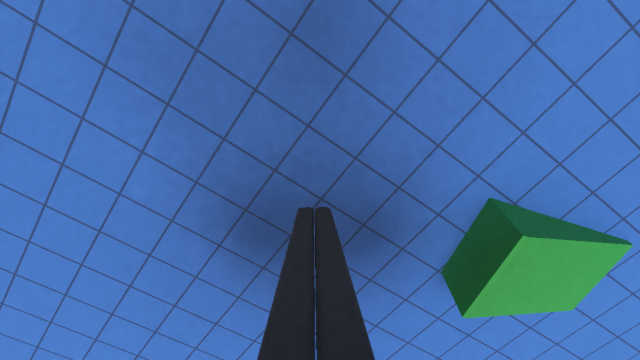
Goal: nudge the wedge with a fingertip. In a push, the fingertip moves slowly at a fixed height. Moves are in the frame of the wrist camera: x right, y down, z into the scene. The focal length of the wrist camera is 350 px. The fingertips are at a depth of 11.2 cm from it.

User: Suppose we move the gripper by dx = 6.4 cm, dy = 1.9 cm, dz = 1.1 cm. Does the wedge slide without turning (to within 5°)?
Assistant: Yes

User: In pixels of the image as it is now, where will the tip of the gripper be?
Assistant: (497, 270)
